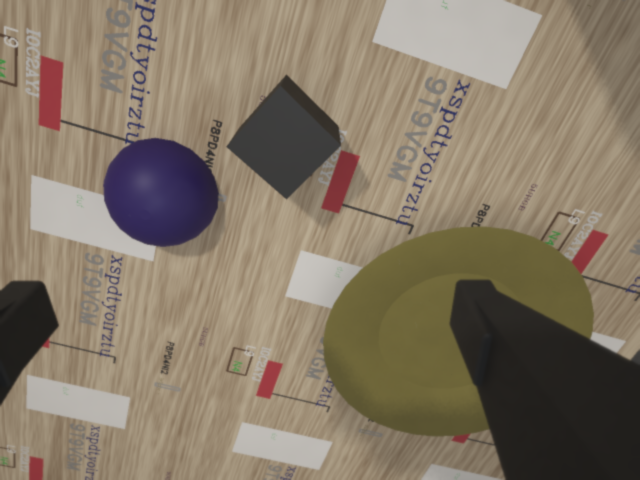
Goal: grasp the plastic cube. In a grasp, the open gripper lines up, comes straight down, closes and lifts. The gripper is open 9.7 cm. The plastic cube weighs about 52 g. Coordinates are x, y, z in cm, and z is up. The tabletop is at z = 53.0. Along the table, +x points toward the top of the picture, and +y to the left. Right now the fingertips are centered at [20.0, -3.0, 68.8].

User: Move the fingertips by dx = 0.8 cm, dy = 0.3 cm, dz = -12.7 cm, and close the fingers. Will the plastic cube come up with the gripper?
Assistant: Yes.

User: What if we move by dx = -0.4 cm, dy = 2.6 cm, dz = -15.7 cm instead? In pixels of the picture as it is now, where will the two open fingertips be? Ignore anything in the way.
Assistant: [159, 143] and [332, 143]

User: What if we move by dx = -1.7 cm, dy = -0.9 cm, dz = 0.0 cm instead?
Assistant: [104, 358] and [476, 357]

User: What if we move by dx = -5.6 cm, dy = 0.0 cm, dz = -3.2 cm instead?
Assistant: [143, 379] and [409, 378]

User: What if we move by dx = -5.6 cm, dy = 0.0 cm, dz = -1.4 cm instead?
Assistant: [123, 418] and [417, 418]

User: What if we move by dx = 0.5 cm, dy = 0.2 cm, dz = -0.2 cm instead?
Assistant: [45, 282] and [443, 281]

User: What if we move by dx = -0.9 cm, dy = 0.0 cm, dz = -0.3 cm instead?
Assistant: [68, 325] and [444, 324]
